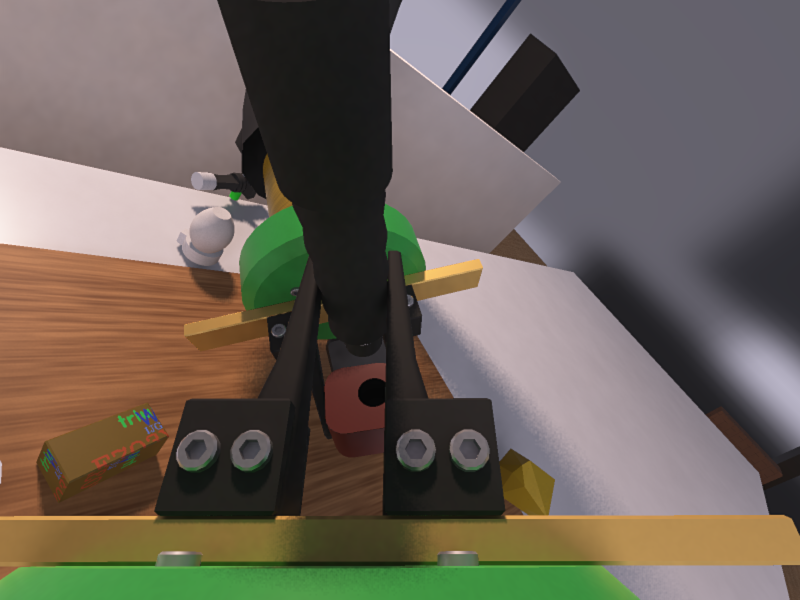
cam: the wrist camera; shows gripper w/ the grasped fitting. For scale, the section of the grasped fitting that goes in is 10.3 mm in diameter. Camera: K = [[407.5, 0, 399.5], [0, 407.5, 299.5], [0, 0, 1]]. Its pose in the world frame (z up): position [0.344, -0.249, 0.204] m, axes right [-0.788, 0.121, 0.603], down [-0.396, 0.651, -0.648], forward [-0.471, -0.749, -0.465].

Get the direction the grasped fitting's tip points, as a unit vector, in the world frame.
[-0.61, -0.28, -0.74]
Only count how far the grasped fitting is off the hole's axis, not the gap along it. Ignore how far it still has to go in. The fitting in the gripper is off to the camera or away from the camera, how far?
To the camera, 5.7 mm.
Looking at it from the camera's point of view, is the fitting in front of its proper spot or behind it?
front
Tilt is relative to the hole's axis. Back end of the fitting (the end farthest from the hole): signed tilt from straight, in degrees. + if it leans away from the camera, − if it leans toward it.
-8.5°
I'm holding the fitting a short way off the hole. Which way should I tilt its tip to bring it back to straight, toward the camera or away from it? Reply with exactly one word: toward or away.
toward
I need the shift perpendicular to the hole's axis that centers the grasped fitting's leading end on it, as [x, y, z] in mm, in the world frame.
[0.4, -5.7, 0.7]
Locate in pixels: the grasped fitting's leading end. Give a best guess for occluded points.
[364, 344]
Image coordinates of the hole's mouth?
[373, 392]
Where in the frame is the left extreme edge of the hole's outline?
[357, 395]
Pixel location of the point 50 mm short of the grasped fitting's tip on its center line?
[342, 214]
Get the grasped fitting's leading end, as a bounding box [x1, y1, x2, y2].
[350, 332, 377, 356]
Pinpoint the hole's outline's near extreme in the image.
[376, 406]
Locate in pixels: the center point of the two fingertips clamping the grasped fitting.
[356, 256]
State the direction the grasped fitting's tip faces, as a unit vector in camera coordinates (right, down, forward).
[0.00, 0.54, 0.84]
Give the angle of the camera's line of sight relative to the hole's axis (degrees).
28.8°
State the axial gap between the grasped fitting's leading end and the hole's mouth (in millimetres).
37.7 mm
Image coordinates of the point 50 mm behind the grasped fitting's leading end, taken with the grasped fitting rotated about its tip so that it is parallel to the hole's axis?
[337, 188]
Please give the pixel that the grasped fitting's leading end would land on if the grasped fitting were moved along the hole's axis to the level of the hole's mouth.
[374, 407]
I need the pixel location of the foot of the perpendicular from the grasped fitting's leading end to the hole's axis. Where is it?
[363, 327]
